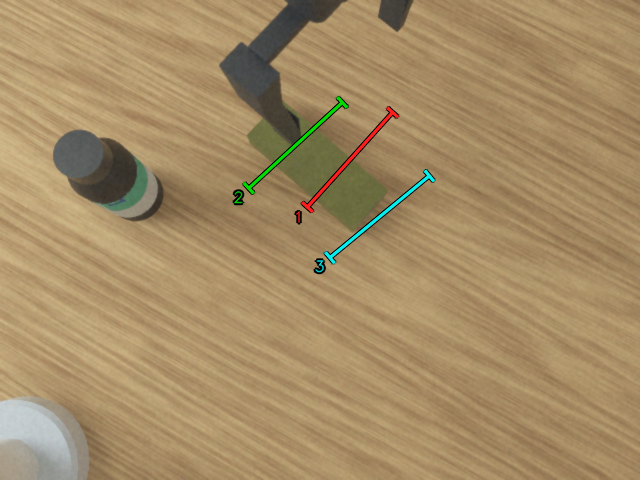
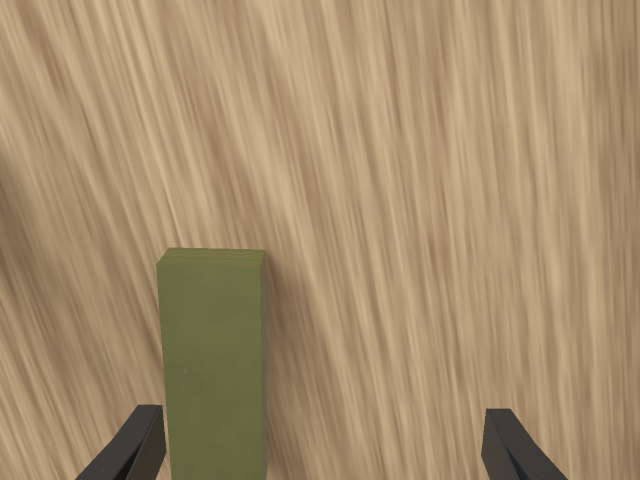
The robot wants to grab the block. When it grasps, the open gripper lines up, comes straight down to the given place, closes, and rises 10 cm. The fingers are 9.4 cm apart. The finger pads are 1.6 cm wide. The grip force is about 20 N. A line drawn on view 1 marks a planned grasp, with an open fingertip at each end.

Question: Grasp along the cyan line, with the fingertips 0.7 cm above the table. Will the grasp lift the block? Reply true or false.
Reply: false
